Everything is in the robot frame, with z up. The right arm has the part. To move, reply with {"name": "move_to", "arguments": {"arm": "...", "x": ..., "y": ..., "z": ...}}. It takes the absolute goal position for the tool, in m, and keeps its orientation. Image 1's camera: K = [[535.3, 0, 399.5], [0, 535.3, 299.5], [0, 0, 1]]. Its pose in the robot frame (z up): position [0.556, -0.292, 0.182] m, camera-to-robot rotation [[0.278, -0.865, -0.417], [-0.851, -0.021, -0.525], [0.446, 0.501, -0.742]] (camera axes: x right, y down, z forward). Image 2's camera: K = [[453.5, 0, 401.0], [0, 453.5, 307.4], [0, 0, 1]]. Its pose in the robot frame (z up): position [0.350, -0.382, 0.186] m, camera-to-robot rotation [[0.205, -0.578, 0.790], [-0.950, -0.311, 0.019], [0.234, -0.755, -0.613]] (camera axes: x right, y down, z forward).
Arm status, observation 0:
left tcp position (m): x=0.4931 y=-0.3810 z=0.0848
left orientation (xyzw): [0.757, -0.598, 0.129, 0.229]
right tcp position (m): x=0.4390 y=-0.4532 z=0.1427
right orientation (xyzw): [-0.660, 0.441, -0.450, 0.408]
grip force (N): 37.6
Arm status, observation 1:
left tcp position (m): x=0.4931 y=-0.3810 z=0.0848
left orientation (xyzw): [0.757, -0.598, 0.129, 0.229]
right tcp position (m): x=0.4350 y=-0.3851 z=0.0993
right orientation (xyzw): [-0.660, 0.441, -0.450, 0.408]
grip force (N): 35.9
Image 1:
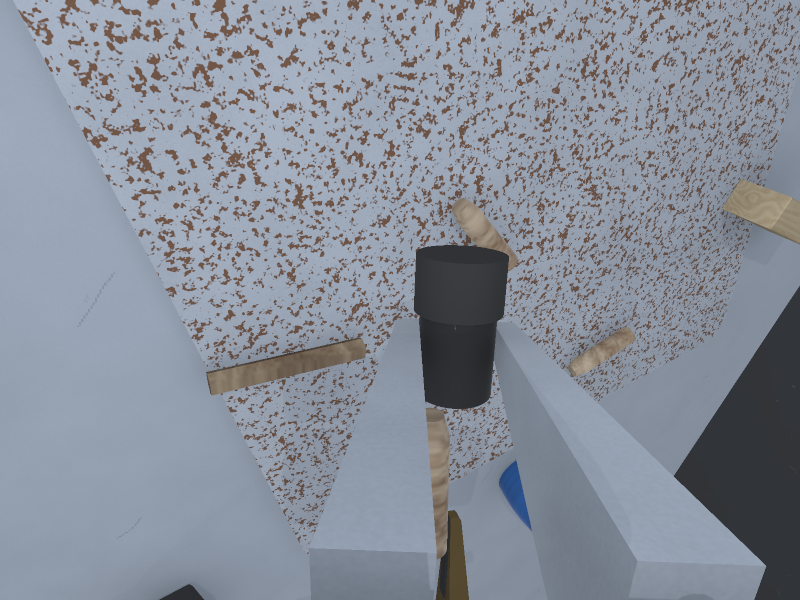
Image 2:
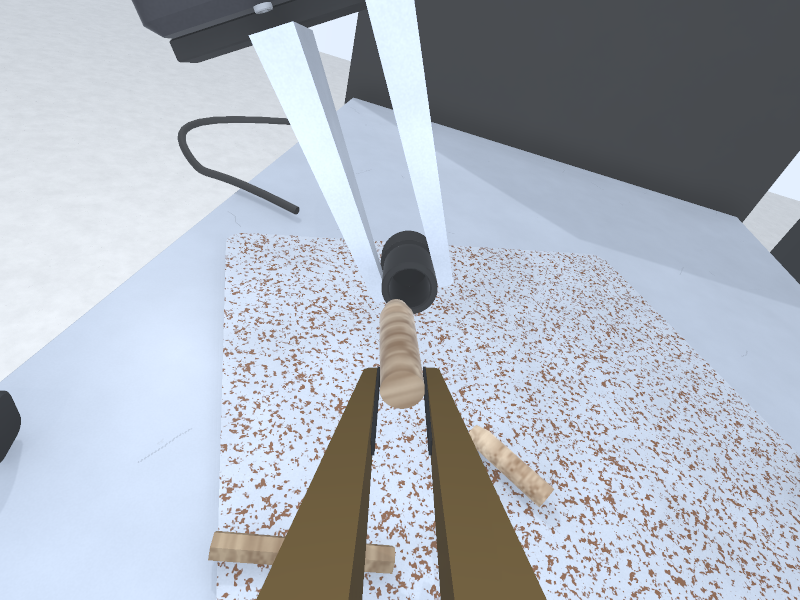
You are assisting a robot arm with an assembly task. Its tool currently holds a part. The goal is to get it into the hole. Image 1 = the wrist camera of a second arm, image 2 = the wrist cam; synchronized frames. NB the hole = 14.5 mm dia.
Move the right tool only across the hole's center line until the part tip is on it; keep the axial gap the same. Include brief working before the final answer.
Now at x=0.4350 y=-0.3851 z=0.0993
Move by x=0.0018 y=-0.0033 z=0.0048
x: 0.4350 + 0.0018 = 0.4368
y: -0.3851 - 0.0033 = -0.3884
z: 0.0993 + 0.0048 = 0.1041
Final answer: {"name": "move_to", "arguments": {"arm": "right", "x": 0.4368, "y": -0.3884, "z": 0.1041}}
